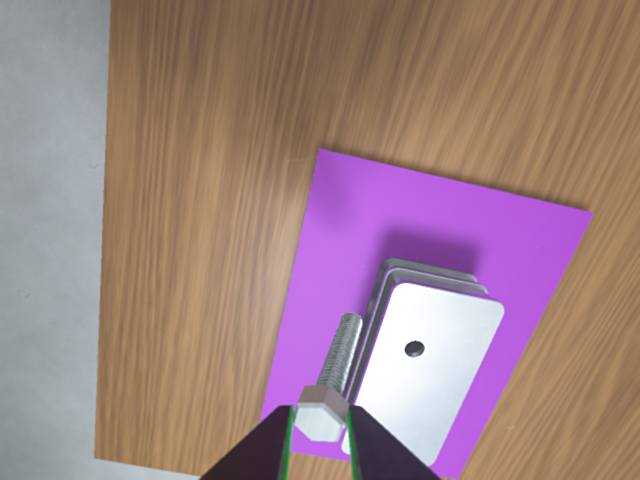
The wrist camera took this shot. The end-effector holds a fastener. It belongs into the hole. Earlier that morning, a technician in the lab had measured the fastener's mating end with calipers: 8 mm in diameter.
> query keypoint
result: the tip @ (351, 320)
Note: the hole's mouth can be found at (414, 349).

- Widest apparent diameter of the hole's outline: 21 px
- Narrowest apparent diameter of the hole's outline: 17 px
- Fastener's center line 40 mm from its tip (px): (321, 409)
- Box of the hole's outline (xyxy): [403, 340, 425, 357]
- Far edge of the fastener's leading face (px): (354, 329)
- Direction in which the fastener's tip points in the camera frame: [0.28, -0.37, 0.89]
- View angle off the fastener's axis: 37°
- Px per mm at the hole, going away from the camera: 1.9
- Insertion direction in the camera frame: [0.00, -0.33, 0.94]
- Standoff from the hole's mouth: 17.2 mm
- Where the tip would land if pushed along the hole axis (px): (348, 297)
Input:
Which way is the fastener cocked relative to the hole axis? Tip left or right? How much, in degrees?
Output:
Right, 16°
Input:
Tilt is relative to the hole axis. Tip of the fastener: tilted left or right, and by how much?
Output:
Right by 16°
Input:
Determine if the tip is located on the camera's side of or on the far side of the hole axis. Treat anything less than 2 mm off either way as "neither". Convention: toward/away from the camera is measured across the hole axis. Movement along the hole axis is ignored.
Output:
Camera's side
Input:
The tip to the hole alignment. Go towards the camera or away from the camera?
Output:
Away
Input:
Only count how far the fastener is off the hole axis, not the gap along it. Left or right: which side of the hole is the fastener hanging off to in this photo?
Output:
left
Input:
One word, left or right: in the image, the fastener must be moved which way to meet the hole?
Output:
right
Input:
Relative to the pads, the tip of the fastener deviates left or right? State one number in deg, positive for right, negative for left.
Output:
16
